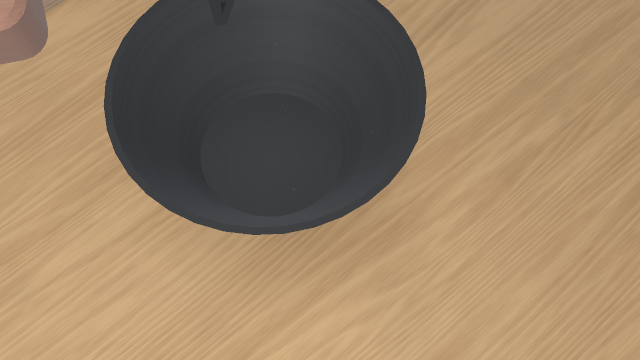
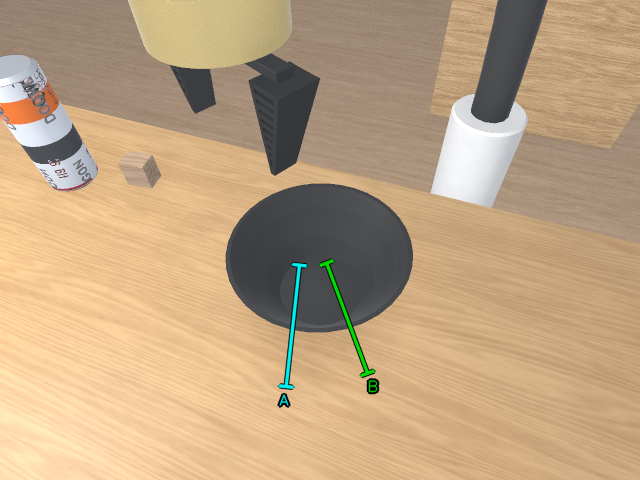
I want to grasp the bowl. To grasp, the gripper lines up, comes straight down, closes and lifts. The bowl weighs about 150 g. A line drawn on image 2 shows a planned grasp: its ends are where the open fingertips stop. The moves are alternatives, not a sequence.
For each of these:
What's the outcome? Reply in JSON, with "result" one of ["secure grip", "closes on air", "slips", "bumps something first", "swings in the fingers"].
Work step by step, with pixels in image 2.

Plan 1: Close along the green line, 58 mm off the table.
Open fingertips: [326, 263] and [367, 373]
Way in: clear.
The fingers overlap it by 5 mm from their tips.
Width at the pads: 6 mm
Once gripped, the pads press on it about 15° from head-on.
Weight: about 150 g
Center of mass: [320, 272], 70 mm horizontally from the middle of where it's gripped
That's more twist than the pads can resist.
Answer: {"result": "swings in the fingers"}

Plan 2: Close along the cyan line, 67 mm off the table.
Open fingertips: [286, 386] and [299, 265]
Way in: clear.
Between the pads: nothing. They close 3 mm short of it.
Answer: {"result": "closes on air"}
